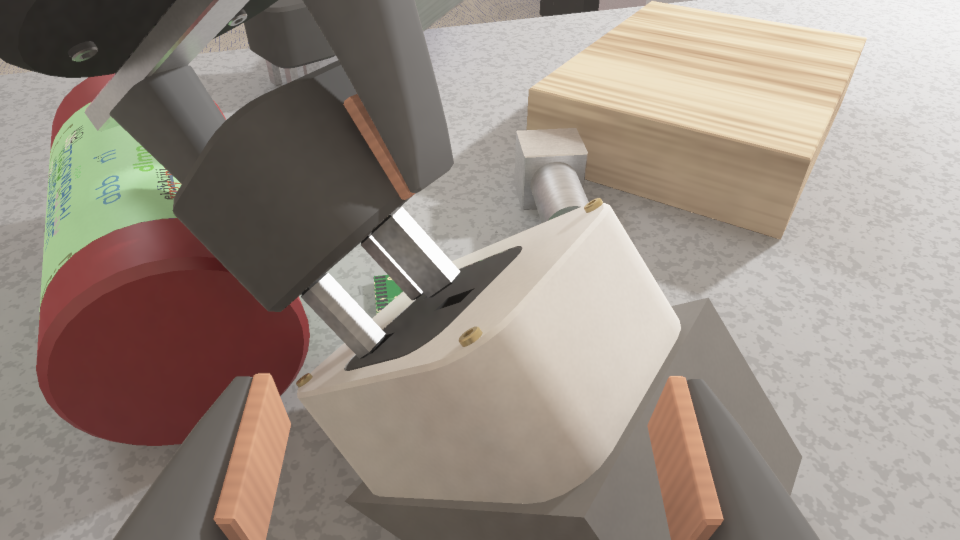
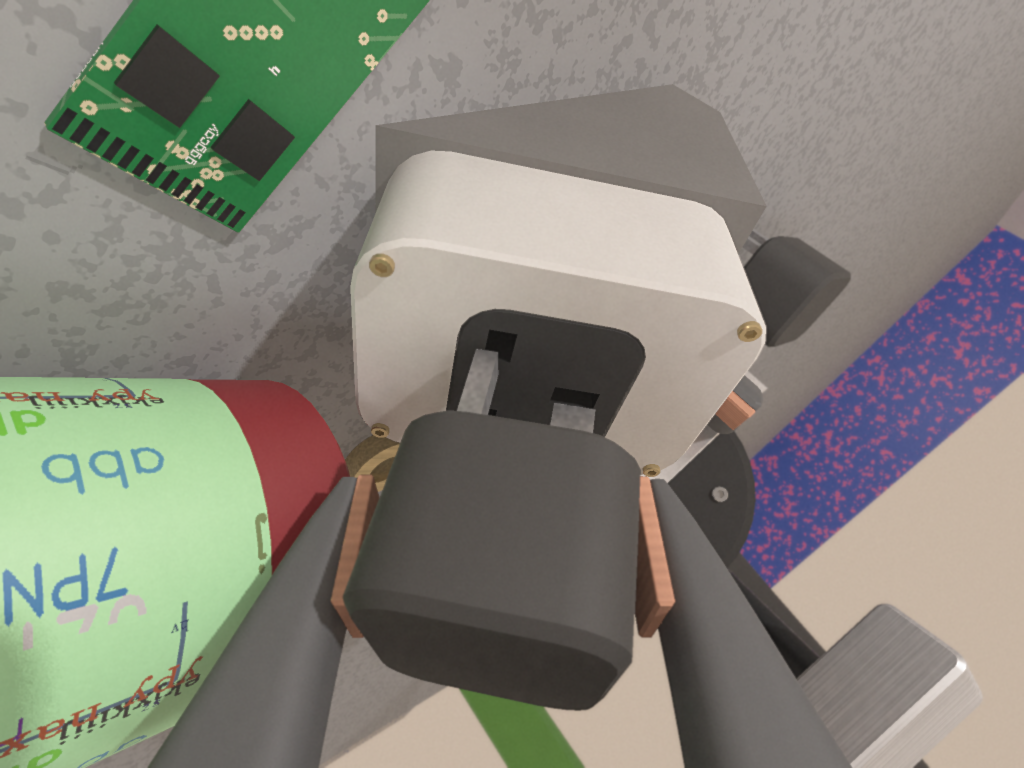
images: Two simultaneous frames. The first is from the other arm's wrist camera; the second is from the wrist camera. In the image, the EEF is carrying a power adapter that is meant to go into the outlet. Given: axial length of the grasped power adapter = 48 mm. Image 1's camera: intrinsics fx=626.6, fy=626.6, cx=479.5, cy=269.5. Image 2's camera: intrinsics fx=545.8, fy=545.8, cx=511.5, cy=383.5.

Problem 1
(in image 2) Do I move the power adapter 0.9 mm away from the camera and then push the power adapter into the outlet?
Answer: No. That move goes the wrong way. Swing the power adapter's rear end 8° right and 2° towards the camera, pivoting on its leading end. Twist it 9° clockwise, as seen from its rear end. Move the power adapter 0.9 mm towards the camera. Then push it straight in.
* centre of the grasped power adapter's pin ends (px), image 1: [424, 301]
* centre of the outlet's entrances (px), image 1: [433, 306]
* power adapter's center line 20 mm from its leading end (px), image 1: [361, 231]
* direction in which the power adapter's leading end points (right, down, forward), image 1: [0.66, 0.74, 0.15]
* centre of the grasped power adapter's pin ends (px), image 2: [536, 404]
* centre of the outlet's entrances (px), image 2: [537, 392]
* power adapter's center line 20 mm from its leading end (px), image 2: [518, 494]
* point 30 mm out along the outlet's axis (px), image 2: [534, 532]
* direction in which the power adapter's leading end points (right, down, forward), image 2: [0.18, -0.76, 0.62]
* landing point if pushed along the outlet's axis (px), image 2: [536, 395]
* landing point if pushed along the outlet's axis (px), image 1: [430, 309]
